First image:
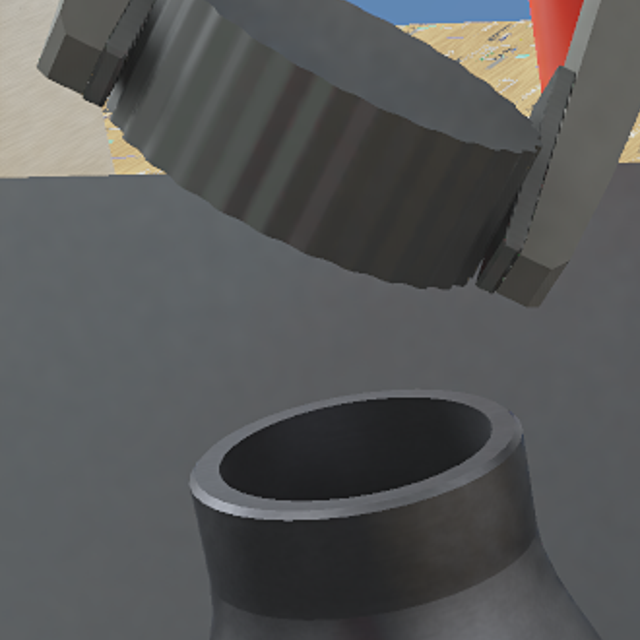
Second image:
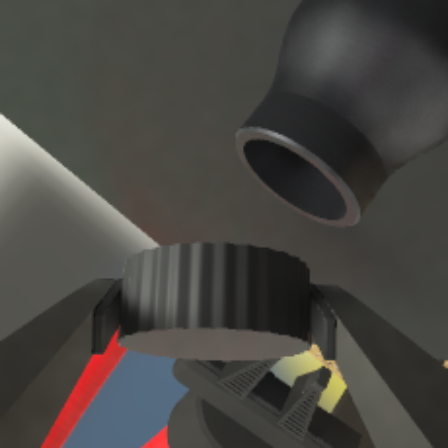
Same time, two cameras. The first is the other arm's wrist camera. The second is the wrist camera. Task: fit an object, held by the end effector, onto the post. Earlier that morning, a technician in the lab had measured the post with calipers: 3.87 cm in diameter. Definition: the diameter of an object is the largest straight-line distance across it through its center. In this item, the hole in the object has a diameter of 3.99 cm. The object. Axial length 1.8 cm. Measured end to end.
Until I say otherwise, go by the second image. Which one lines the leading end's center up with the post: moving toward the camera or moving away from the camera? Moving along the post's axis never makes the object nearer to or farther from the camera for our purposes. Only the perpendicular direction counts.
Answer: Away
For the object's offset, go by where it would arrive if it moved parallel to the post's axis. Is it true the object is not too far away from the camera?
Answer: Yes
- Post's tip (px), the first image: [357, 446]
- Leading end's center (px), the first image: [295, 188]
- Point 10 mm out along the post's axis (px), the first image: [342, 367]
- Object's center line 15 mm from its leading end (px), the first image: [353, 74]
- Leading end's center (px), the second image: [216, 269]
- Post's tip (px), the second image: [293, 180]
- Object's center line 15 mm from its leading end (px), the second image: [214, 333]
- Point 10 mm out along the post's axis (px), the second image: [271, 210]
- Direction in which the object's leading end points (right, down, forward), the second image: [0.02, -0.90, 0.44]
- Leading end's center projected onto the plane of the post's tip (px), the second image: [288, 172]
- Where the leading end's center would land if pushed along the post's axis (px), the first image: [342, 440]
